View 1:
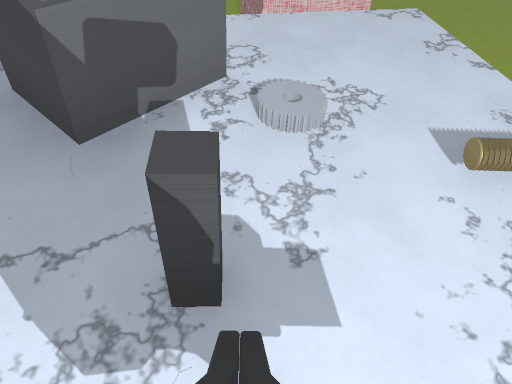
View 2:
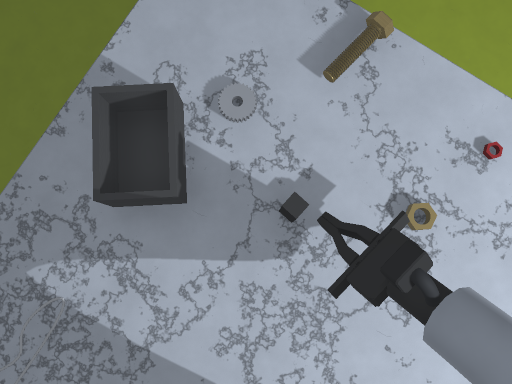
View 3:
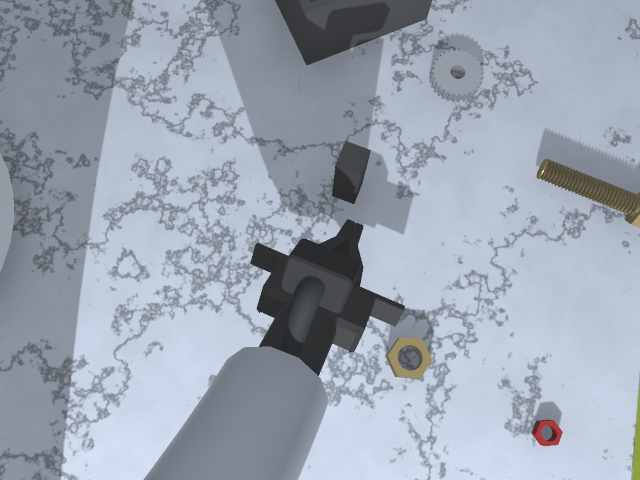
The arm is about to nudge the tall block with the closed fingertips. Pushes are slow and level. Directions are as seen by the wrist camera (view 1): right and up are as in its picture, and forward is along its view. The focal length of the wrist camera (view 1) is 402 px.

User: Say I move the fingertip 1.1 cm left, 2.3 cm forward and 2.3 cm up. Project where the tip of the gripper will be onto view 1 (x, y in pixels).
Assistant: (215, 281)

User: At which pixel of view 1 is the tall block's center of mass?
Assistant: (192, 229)

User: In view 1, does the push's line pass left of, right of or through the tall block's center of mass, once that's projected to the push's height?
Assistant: Right of it

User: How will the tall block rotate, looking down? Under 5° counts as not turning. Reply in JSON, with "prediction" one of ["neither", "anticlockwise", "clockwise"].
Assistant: {"prediction": "anticlockwise"}
